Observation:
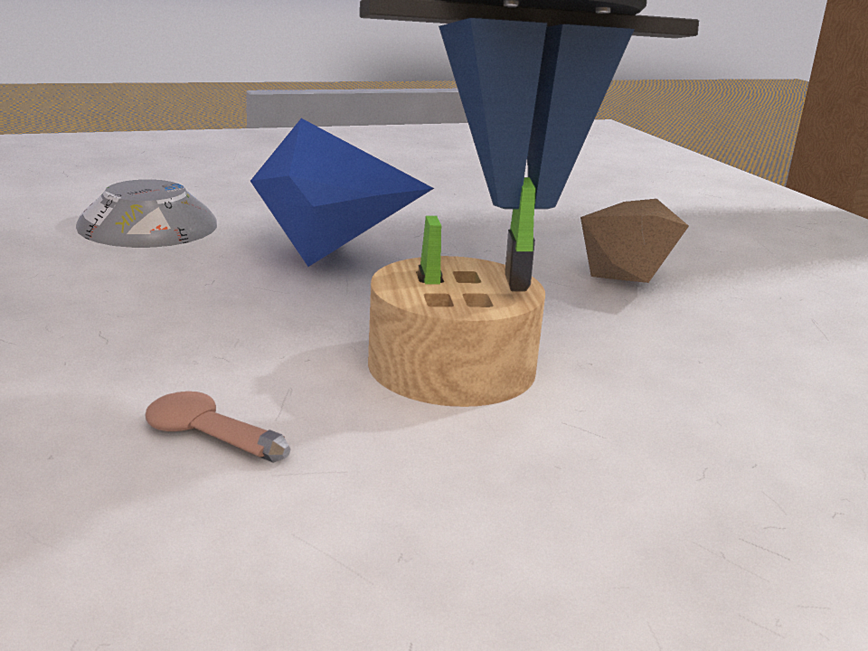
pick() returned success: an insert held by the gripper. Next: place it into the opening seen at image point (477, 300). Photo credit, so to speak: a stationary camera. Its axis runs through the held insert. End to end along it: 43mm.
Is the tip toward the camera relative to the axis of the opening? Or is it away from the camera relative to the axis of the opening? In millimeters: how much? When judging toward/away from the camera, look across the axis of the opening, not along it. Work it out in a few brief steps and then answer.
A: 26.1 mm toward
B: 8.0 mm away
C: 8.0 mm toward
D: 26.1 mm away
Tip at (517, 286), opening at (477, 300)
Gap along the axis ≈ 4.1 mm
Pushed straight in, it lands at (516, 296)
Its miss has a component of 7.6 px away from the camera
Scale that way ≈ 0.95 px/mm
Offset = 7.6 / 0.95 = 8.0 mm
Final answer: B

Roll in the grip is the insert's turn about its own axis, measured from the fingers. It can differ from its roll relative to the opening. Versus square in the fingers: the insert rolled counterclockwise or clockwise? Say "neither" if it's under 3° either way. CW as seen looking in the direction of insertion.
clockwise

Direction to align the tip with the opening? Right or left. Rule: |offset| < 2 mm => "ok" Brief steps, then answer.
Tip at (517, 286), opening at (477, 300)
Gap along the axis ≈ 4.1 mm
Pushed straight in, it lands at (516, 296)
Its miss has a component of 37.7 px right
Scale that way ≈ 2.56 px/mm
Offset = 37.7 / 2.56 = 14.7 mm
Final answer: left

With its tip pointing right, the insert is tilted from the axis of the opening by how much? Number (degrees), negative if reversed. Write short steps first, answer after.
Tip at (517, 286)
30 mm back along its center line: (523, 214)
If it were straight, that would be at (524, 212)
The difference has a component of 1.5 px left
At about 2.65 px/mm, that's 1.5 / 2.65 = 0.6 mm
Its tail end leans asin(0.6 / 30) = 1° that way, so its tip points right
Final answer: 1

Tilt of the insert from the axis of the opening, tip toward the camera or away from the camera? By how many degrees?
away, 4°

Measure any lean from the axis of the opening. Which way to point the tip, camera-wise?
Toward the camera.

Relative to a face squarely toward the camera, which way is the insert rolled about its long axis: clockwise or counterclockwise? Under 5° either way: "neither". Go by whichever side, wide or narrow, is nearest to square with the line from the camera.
counterclockwise

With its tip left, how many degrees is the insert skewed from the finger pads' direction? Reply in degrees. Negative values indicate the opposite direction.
-4

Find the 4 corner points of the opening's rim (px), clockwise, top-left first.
(461, 293), (487, 293), (494, 307), (467, 307)

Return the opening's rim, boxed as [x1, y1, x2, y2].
[461, 293, 494, 307]

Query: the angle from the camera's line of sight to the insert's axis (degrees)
65°

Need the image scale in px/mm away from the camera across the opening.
1.0

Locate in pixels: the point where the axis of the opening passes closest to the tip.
(478, 290)
